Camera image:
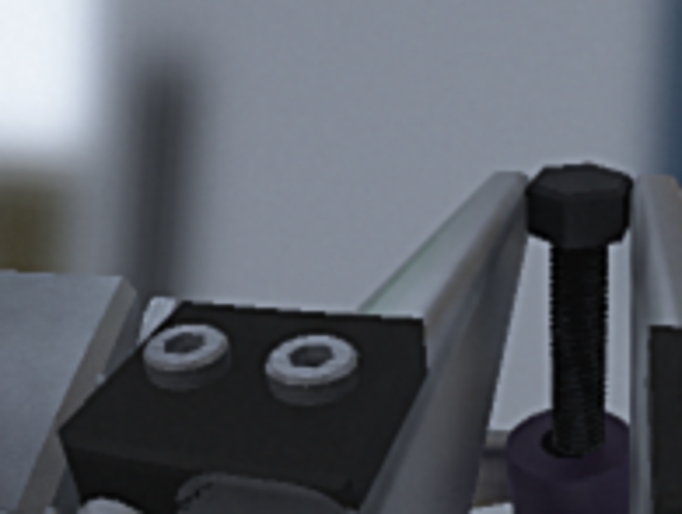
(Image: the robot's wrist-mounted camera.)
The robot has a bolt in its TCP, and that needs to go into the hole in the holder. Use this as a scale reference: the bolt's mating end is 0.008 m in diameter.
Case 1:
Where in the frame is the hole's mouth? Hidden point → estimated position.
(570, 440)

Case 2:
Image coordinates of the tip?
(578, 441)

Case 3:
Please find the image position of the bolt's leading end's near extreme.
(579, 456)

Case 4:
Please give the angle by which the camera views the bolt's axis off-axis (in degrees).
53.6°

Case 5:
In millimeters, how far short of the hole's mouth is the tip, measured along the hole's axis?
1 mm

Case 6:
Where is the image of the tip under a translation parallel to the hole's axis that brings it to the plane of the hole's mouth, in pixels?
(578, 444)

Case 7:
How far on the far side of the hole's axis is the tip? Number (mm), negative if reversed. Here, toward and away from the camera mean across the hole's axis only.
-1

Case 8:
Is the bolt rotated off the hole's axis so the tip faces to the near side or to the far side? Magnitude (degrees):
far side, 0.4°

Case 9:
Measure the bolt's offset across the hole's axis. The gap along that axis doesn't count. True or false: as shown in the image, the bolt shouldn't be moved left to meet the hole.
False

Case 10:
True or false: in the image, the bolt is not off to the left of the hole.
True

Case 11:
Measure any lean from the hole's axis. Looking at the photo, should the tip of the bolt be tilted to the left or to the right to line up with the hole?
To the right.

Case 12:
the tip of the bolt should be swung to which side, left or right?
right
